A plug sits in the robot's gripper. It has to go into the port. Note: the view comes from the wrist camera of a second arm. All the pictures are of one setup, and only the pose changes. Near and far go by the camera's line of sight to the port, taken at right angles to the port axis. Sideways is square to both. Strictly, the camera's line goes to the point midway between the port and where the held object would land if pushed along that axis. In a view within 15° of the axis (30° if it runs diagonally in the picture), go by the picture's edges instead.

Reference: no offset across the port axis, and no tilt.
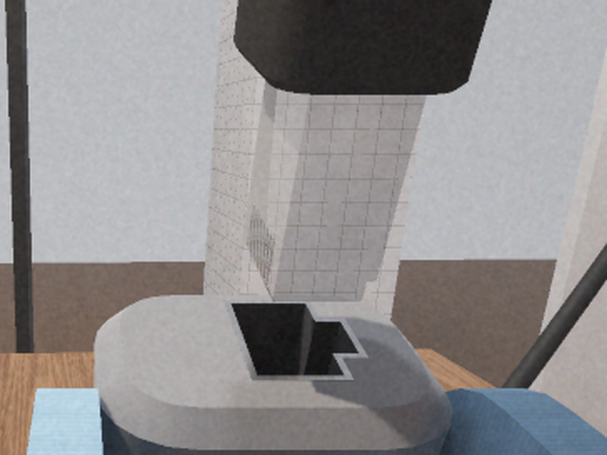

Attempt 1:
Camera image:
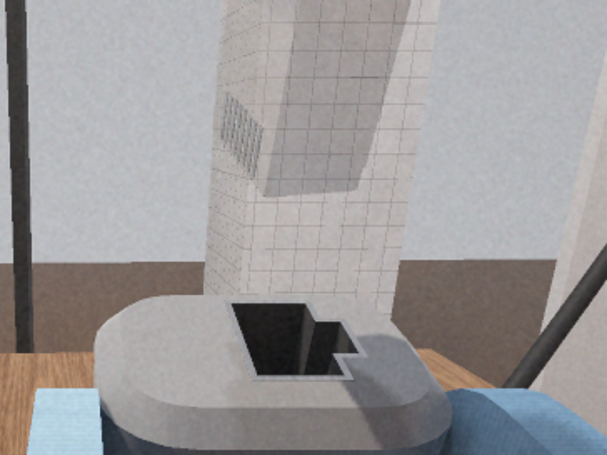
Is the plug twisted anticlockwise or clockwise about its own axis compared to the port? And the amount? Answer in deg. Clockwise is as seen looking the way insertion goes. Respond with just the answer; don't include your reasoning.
anticlockwise, 9.1 degrees
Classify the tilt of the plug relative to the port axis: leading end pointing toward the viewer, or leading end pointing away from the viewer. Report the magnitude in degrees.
away, 5.1 degrees
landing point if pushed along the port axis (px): (249, 338)

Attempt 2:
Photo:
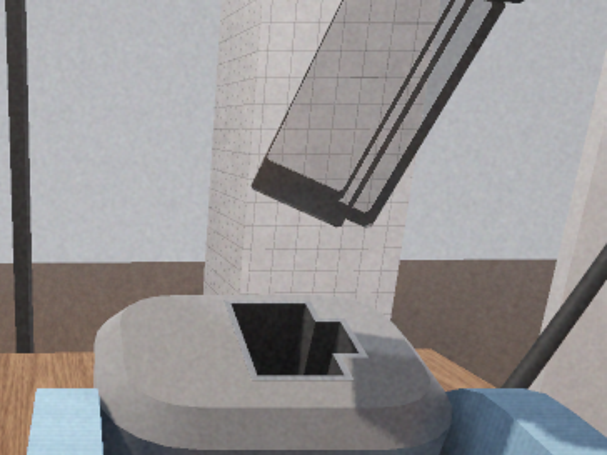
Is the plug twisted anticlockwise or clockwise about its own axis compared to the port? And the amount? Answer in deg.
clockwise, 19.8 degrees
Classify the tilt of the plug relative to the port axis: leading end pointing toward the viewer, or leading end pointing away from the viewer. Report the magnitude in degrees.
toward, 6.4 degrees
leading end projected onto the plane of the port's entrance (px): (270, 342)

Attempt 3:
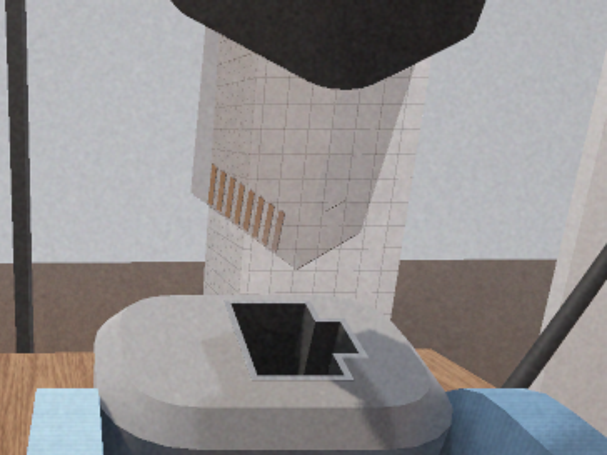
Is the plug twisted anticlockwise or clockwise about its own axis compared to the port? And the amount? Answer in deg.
anticlockwise, 34.4 degrees
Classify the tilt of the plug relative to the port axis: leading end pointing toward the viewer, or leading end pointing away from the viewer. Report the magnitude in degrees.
away, 16.6 degrees
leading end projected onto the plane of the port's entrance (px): (252, 332)

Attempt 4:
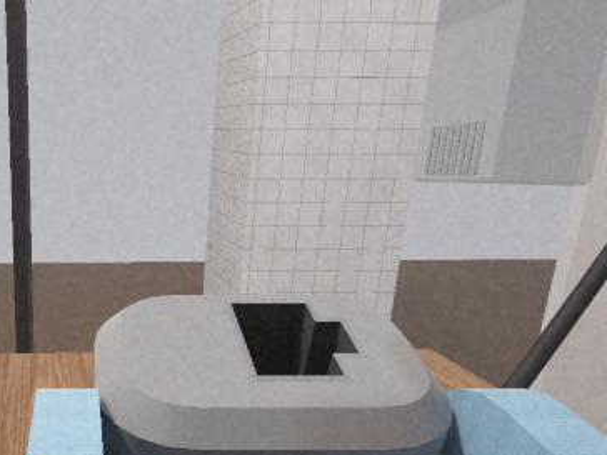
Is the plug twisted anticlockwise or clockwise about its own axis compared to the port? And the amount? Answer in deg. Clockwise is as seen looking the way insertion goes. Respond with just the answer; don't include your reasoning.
0.0 degrees
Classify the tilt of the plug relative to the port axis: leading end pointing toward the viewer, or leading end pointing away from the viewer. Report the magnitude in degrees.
toward, 17.7 degrees
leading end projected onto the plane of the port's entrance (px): (437, 341)

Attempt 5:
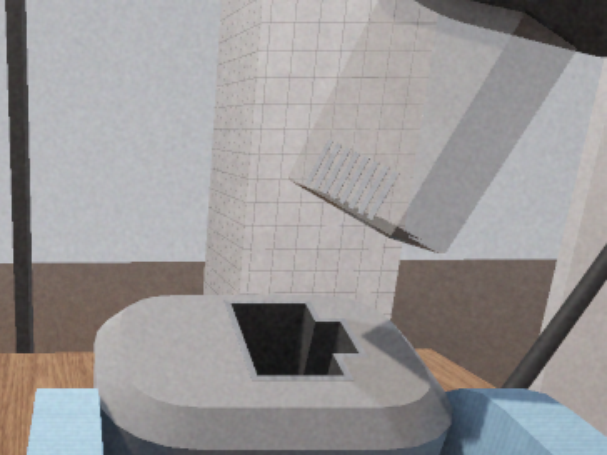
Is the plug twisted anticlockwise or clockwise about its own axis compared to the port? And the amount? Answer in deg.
anticlockwise, 24.1 degrees
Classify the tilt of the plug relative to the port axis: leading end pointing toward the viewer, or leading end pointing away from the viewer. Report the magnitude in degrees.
toward, 13.9 degrees
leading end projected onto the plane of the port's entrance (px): (332, 334)

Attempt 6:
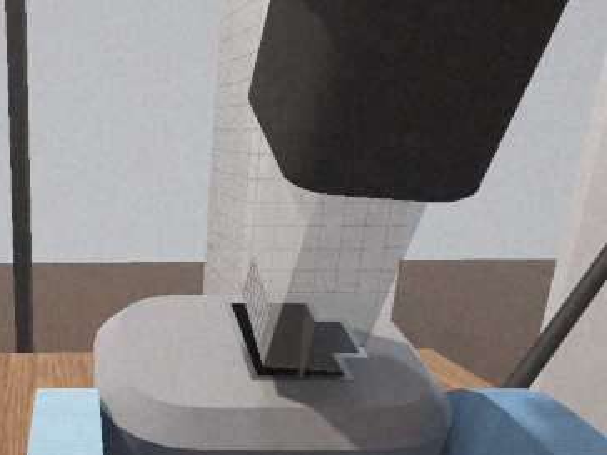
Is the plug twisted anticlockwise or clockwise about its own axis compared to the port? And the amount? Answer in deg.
clockwise, 0.4 degrees
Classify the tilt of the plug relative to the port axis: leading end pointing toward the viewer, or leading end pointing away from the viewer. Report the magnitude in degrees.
away, 4.8 degrees
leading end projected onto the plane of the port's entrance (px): (284, 349)

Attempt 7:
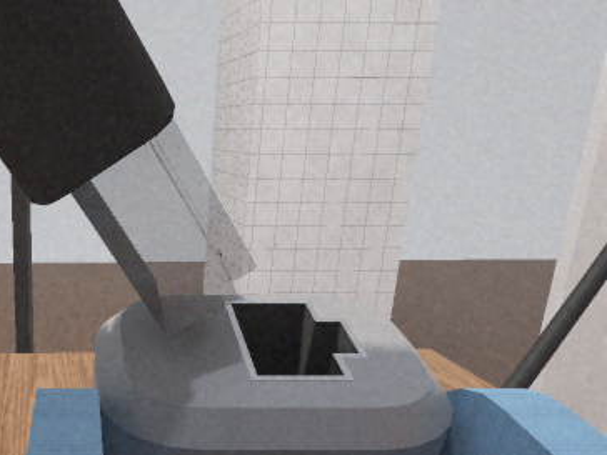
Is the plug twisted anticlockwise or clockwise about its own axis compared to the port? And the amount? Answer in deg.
0.0 degrees
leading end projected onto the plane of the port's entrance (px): (192, 315)
